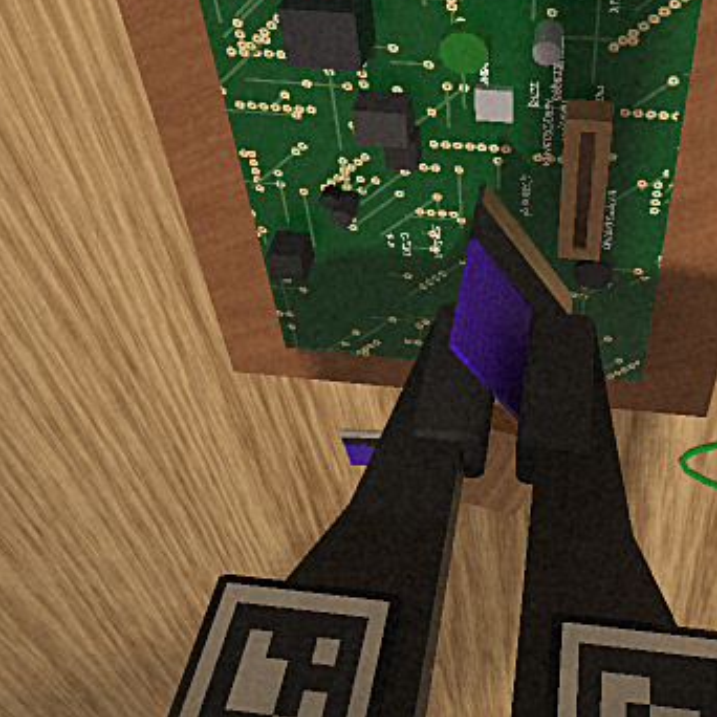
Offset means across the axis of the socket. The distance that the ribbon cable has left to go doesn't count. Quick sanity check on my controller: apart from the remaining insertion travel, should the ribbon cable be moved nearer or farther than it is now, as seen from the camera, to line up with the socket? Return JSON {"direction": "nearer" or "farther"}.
{"direction": "farther"}

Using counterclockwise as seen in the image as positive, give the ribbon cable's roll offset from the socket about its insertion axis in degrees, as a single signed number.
30

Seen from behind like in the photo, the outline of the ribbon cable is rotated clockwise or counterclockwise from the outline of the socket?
counterclockwise

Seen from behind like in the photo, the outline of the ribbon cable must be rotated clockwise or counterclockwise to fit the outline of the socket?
clockwise

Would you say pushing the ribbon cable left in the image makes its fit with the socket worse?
Yes

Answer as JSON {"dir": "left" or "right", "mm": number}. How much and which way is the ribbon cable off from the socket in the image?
{"dir": "left", "mm": 7.5}

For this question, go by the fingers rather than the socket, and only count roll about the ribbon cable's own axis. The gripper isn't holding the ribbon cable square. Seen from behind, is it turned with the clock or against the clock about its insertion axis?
It's turned against the clock.

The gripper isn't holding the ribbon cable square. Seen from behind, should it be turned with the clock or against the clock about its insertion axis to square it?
It should be turned with the clock.

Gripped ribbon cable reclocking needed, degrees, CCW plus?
-30°
